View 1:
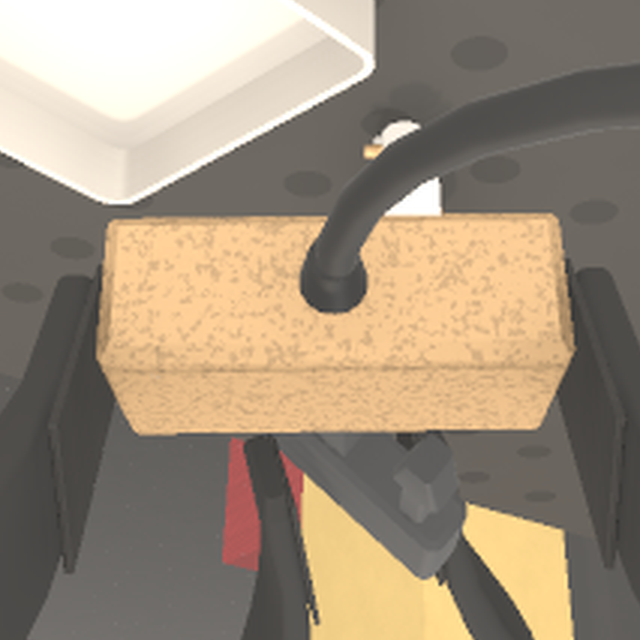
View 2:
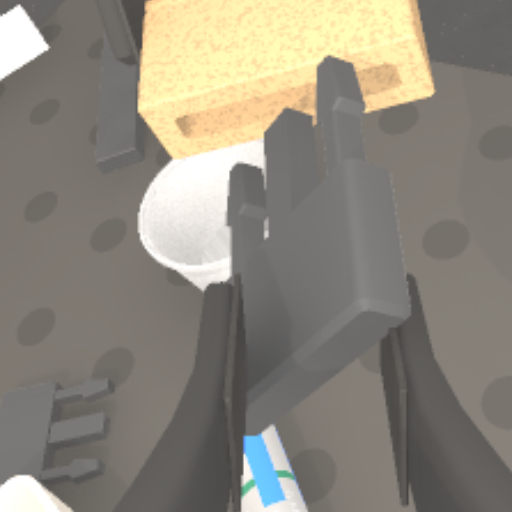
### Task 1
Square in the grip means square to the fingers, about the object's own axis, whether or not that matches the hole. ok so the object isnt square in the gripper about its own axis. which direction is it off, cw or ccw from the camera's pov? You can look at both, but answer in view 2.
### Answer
cw
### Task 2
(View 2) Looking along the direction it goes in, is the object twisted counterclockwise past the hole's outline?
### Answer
Yes.
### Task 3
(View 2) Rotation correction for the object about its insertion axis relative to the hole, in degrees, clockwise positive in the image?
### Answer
+42
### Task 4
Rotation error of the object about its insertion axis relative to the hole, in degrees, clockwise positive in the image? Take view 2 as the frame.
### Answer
-42
